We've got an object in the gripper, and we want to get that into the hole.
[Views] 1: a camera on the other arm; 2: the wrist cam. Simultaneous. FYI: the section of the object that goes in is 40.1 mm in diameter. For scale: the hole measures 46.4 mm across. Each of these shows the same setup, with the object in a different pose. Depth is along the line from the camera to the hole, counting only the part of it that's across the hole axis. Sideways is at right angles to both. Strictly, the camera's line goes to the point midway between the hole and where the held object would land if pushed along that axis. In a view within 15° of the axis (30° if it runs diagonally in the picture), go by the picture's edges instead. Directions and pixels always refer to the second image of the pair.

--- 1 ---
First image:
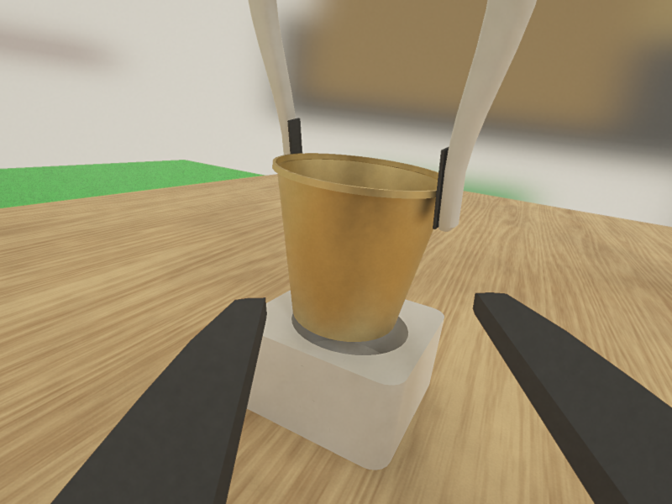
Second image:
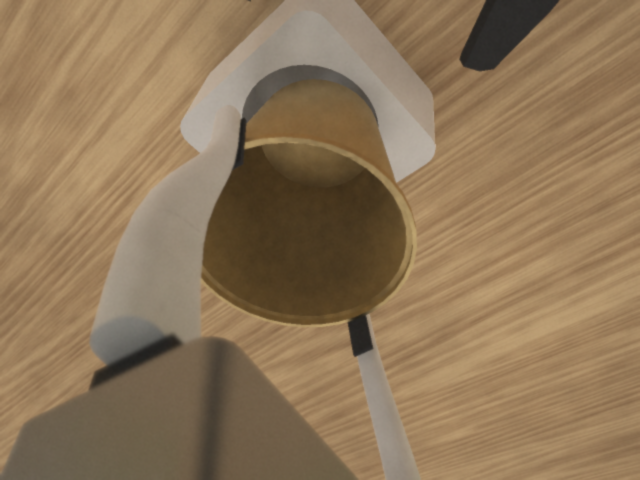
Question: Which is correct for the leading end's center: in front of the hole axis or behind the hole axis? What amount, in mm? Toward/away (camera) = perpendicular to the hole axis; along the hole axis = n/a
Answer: 1 mm in front
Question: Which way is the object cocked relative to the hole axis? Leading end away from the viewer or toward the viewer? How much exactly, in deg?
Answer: 3° away
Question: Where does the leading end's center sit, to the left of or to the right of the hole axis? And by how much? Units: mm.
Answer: 3 mm right
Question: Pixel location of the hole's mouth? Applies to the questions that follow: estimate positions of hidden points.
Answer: (309, 130)
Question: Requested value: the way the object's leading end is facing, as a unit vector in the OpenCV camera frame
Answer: [0.10, -0.63, 0.77]

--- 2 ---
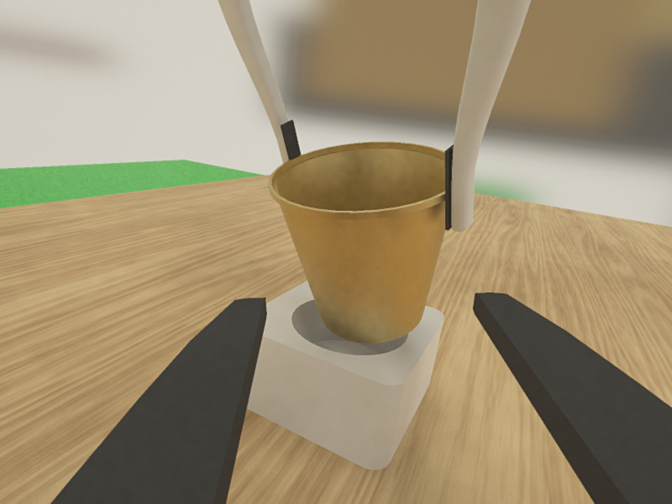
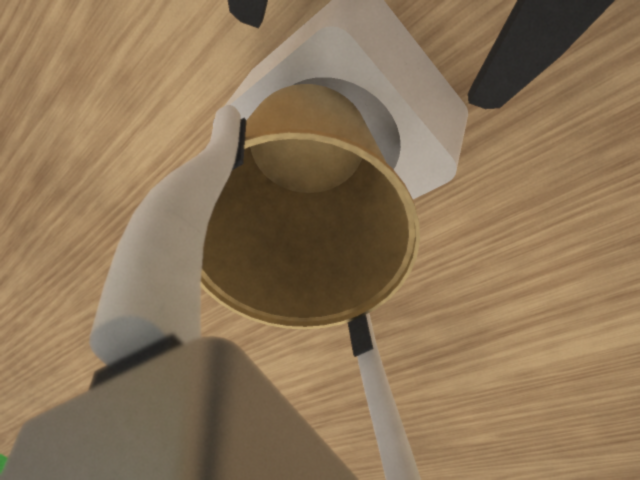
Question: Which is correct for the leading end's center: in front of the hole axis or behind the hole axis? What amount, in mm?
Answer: 0 mm
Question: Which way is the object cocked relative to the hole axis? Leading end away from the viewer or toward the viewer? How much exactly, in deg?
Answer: 14° away
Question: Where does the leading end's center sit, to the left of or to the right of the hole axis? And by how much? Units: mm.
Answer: 7 mm left
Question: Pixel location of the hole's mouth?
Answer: (333, 139)
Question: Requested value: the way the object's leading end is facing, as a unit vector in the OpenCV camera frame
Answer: [0.03, -0.60, 0.80]

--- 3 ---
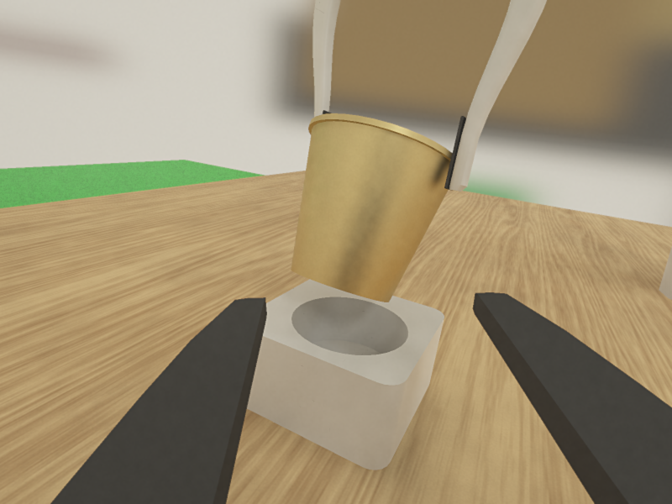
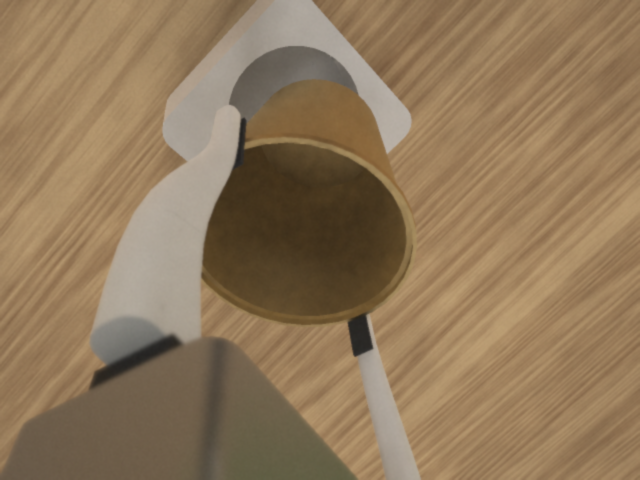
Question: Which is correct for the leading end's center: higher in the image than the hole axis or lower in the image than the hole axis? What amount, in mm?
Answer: 4 mm lower
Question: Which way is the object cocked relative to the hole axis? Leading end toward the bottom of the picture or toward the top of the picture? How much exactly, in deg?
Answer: 13° up
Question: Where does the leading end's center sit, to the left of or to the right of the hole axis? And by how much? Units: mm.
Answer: 5 mm right
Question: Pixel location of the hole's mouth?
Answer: (295, 115)
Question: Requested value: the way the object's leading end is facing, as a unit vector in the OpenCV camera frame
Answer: [0.10, -0.63, 0.77]

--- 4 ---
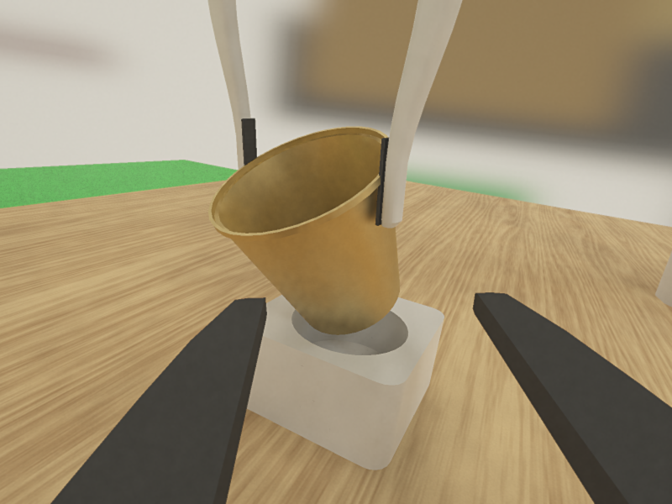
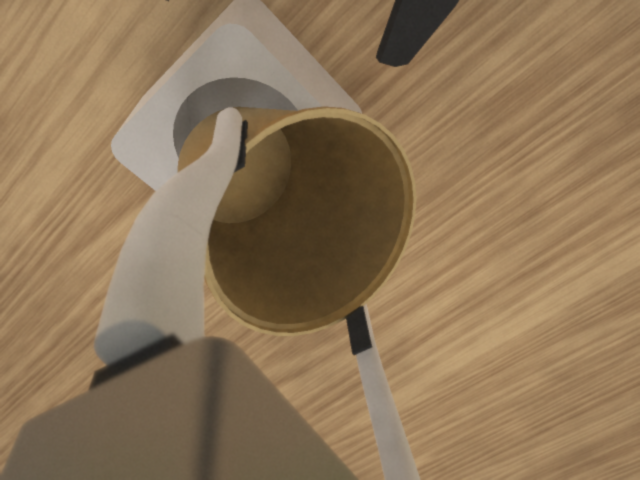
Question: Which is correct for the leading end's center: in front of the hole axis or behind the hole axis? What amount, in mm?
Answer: 3 mm behind
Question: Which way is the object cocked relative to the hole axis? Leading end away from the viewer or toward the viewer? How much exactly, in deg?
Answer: 21° away
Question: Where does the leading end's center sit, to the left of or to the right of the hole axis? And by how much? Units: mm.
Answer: 1 mm right
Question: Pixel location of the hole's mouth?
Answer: (241, 143)
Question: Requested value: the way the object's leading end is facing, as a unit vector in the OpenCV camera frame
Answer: [-0.48, -0.38, 0.79]
